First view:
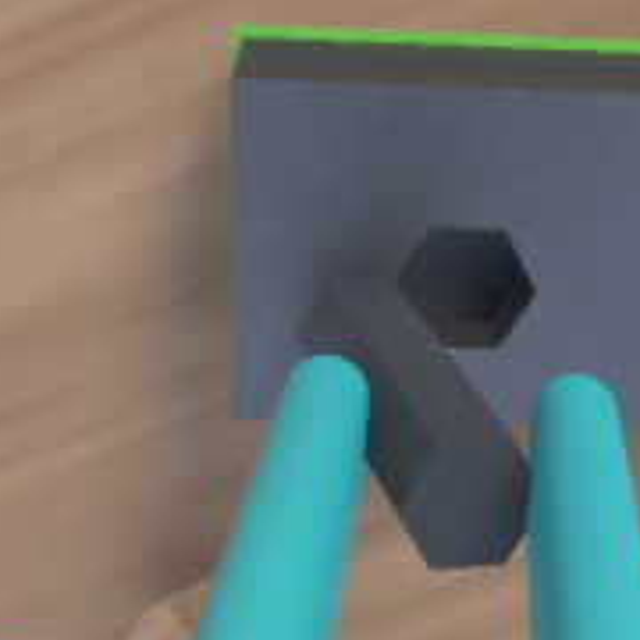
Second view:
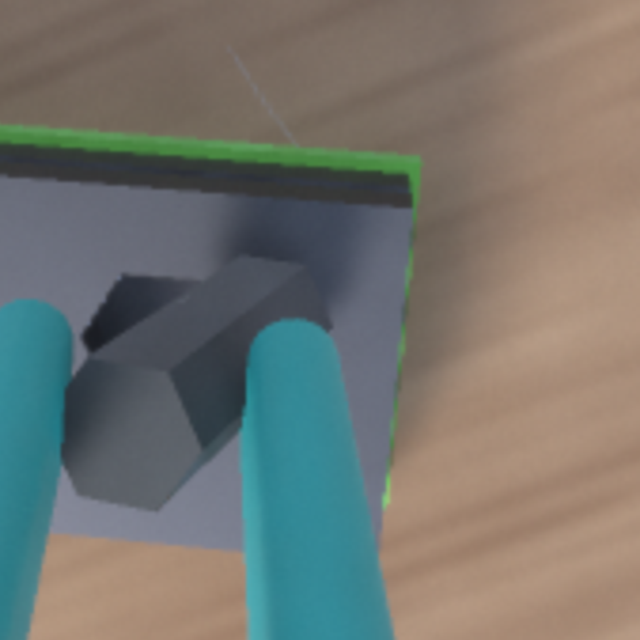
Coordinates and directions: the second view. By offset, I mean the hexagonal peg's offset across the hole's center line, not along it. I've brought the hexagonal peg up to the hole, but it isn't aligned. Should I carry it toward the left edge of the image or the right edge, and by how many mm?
The left edge, 9 mm
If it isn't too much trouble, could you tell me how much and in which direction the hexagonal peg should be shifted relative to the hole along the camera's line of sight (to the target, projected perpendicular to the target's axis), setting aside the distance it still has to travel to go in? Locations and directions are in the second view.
6 mm away from the camera
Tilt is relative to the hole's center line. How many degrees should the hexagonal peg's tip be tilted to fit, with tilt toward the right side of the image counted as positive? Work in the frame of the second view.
-13°
